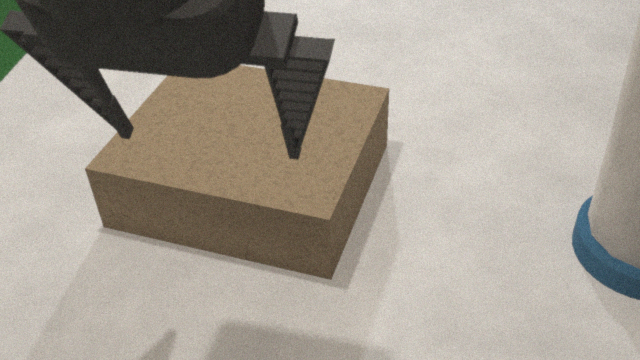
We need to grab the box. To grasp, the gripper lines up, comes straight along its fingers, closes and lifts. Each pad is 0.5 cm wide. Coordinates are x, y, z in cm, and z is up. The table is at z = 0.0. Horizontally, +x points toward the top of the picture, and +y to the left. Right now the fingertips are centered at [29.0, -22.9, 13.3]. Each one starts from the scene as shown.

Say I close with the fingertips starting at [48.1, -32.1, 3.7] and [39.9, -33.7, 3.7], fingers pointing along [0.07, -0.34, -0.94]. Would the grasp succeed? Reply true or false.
false

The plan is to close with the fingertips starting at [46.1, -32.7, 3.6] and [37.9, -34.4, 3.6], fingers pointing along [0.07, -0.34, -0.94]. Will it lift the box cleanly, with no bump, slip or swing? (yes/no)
no

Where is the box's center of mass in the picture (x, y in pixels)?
[249, 156]

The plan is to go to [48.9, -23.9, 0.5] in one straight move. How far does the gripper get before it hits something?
About 14.4 cm
